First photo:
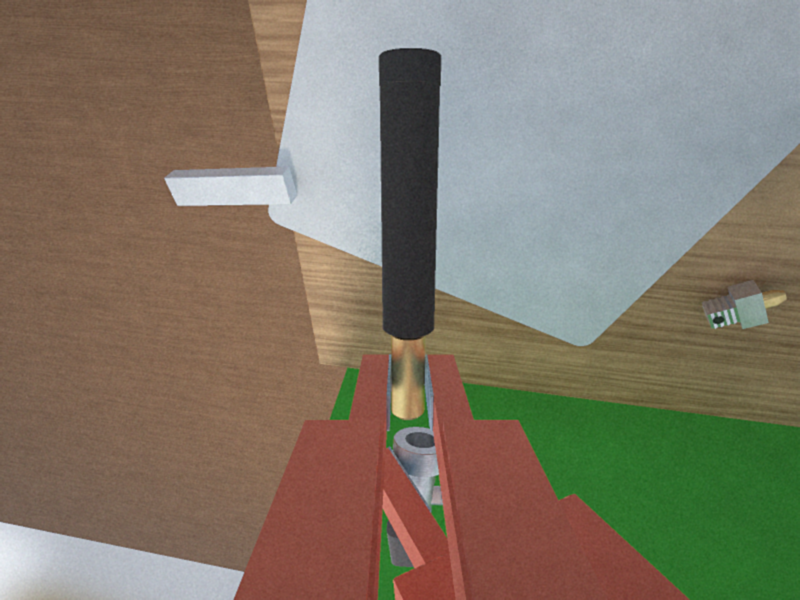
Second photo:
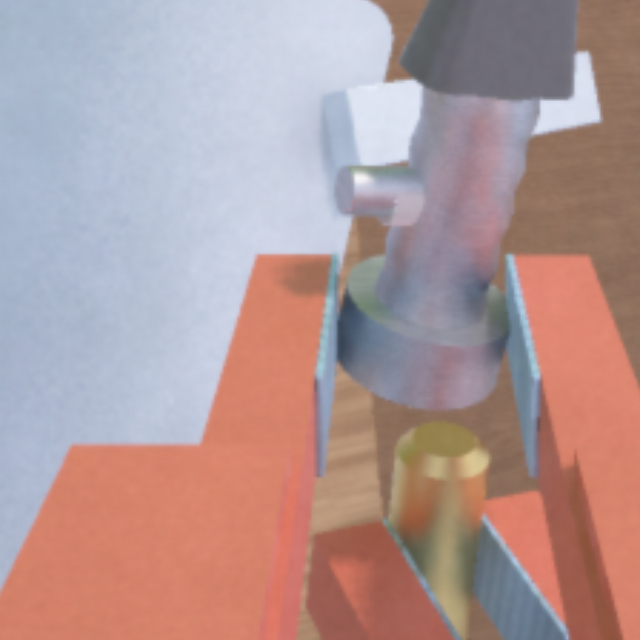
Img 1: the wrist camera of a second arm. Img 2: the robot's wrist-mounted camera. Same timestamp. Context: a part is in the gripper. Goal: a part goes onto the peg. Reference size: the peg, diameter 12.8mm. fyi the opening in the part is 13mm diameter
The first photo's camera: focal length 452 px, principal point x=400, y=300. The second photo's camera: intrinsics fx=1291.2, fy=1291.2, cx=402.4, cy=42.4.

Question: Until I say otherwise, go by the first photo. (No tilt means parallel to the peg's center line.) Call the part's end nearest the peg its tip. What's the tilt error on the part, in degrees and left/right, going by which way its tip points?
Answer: 5° right
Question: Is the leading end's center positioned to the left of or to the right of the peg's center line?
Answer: Right
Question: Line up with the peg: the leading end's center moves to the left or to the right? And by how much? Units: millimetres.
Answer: Left, 5.4 mm
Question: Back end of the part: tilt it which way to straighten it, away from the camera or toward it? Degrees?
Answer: Away from the camera, 7°
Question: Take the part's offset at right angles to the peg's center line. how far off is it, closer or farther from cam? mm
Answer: farther, 1.0 mm
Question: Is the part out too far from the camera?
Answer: Yes
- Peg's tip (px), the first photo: x=407, y=414
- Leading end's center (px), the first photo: x=421, y=439
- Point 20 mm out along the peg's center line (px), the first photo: x=407, y=457
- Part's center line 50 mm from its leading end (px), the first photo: x=410, y=548
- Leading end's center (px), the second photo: x=414, y=359
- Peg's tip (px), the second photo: x=444, y=439
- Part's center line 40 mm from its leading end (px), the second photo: x=485, y=82
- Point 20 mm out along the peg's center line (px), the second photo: x=459, y=304
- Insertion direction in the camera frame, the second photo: [-0.09, 0.96, 0.26]
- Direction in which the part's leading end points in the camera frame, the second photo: [-0.21, 0.92, 0.31]
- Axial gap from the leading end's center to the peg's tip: 12.3 mm
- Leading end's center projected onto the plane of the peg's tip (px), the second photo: x=405, y=442
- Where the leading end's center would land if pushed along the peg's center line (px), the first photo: x=421, y=412
